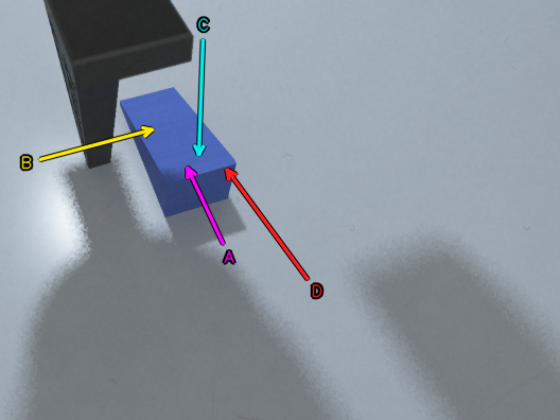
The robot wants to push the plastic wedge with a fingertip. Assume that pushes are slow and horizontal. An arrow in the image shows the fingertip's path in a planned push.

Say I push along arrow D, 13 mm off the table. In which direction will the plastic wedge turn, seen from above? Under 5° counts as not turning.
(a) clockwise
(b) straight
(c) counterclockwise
c
